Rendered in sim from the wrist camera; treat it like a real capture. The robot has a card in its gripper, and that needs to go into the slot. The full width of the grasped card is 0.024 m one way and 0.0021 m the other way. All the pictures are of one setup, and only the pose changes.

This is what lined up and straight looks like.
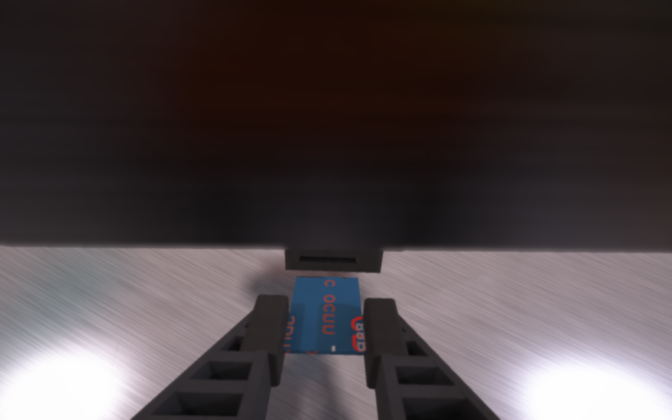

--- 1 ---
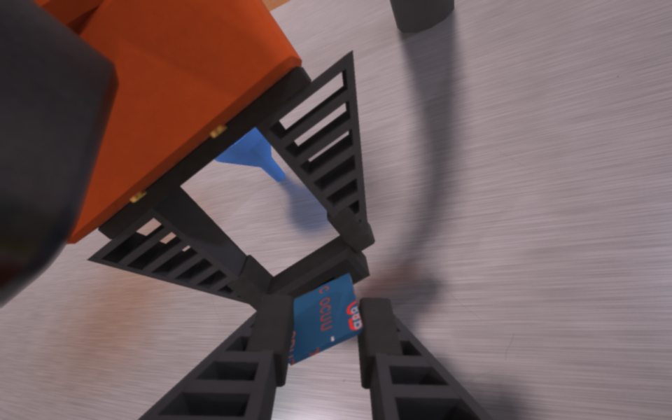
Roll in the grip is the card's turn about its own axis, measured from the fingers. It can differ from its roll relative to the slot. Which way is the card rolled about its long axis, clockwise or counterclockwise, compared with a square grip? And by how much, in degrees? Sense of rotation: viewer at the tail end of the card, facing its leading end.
28° counterclockwise
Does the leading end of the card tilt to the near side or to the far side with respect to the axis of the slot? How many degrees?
9° to the far side

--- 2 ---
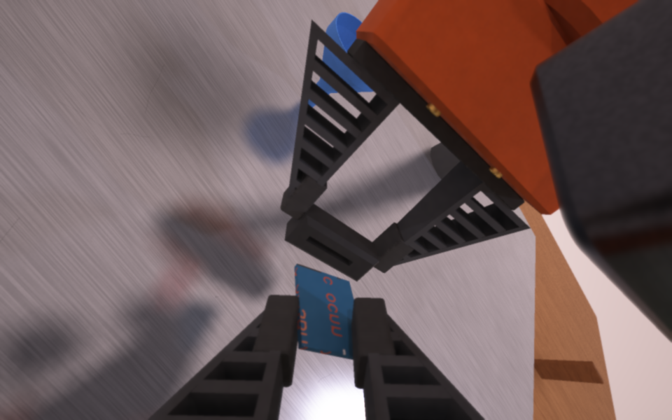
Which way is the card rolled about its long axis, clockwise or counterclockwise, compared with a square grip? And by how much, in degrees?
31° clockwise
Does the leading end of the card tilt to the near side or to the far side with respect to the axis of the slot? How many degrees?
4° to the near side

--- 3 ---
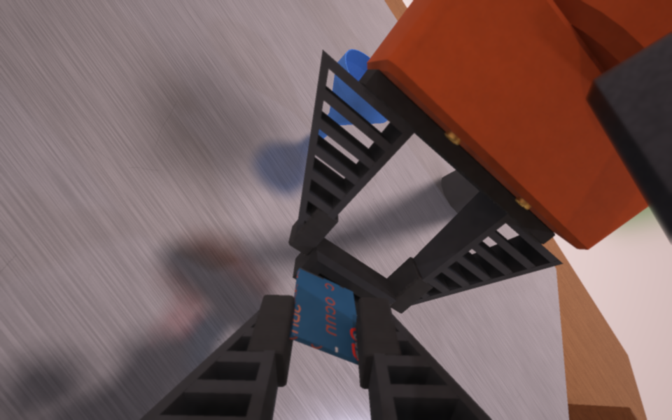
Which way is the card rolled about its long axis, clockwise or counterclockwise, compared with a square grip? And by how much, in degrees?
29° clockwise
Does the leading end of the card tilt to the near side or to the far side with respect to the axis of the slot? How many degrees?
1° to the far side

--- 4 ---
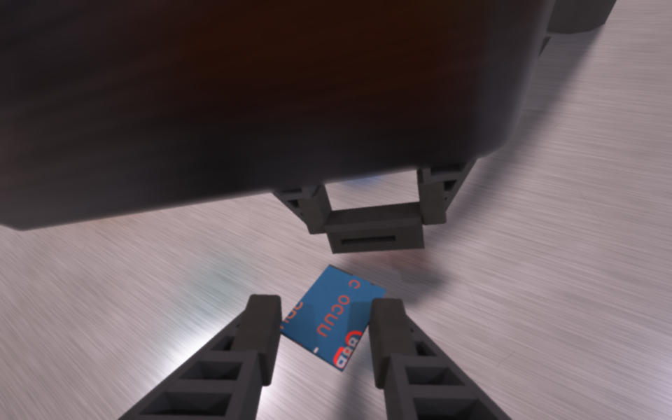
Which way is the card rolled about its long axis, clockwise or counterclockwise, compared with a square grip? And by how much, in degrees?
3° counterclockwise
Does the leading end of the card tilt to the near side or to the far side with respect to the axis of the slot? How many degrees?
7° to the near side
